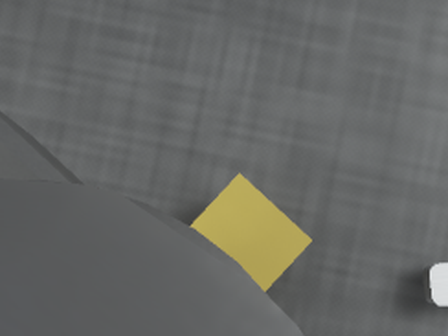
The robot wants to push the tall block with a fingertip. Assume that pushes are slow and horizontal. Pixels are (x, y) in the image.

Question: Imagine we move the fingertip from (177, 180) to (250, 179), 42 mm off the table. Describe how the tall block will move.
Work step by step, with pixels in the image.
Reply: In the image, it goes mostly right.
The center of mass is at (238, 246).
The push's line passes above the center of mass.
Pushing right, above the center of mass, turns it clockwise.
Answer: It slides, and turns clockwise by about 30° (seen from above).
